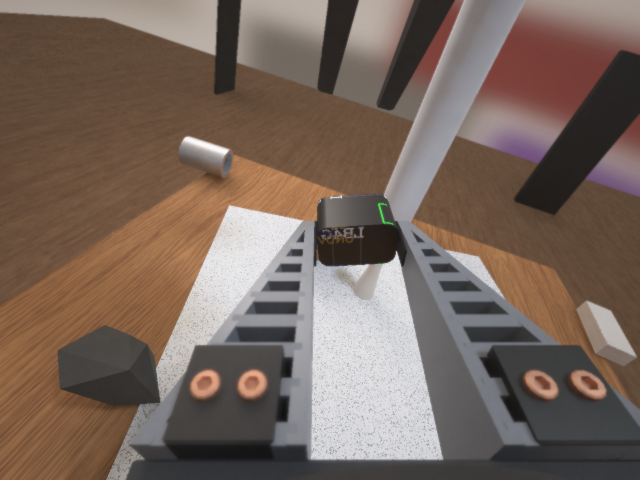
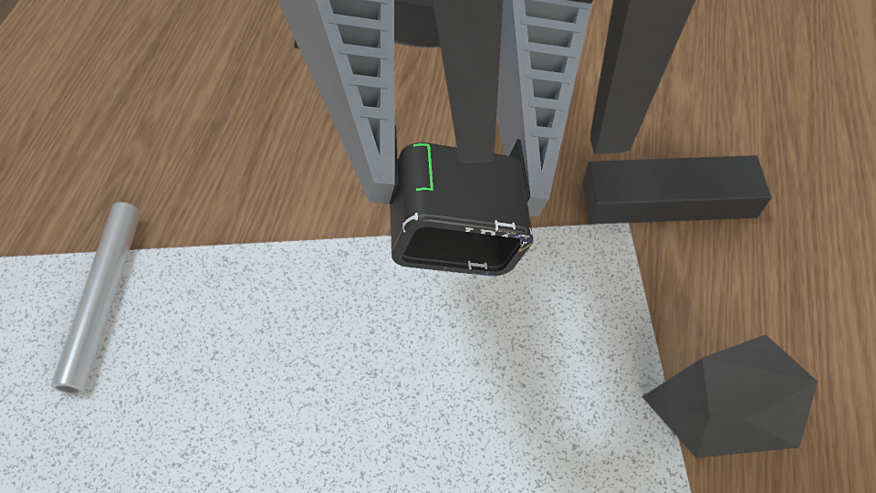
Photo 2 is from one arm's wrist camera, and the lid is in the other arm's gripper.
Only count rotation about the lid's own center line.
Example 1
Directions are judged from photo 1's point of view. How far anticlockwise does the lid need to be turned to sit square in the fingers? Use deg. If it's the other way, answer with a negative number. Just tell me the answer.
-4
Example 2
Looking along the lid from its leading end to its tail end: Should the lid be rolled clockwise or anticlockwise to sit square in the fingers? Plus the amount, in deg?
4° anticlockwise
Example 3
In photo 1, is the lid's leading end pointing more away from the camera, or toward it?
Away
